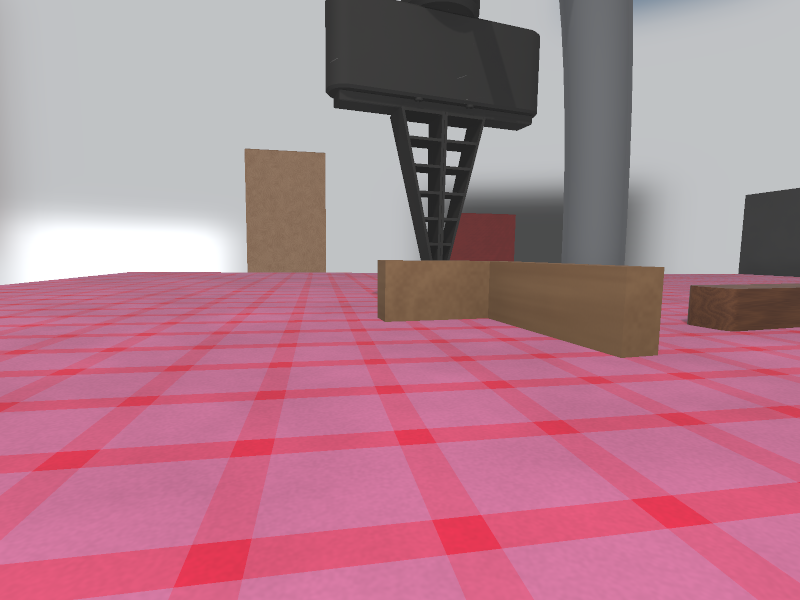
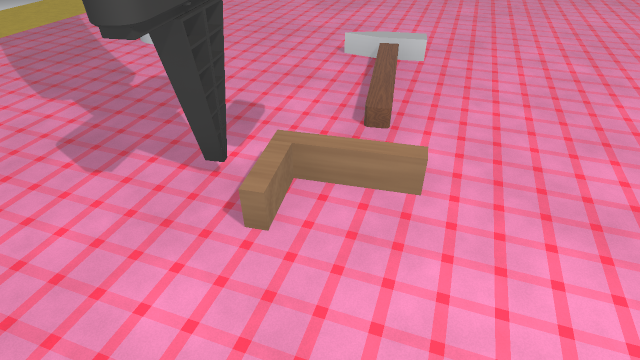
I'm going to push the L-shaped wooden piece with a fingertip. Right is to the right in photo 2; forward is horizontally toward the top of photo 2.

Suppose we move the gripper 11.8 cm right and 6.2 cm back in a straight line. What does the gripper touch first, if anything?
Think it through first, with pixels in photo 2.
Path of the gripper's tip: (216, 158) to (388, 215)
Height above the table: 1.5 cm to 1.5 cm
After 3.3 cm, a finger hits the L-shaped wooden piece at (258, 158).
Answer: The L-shaped wooden piece
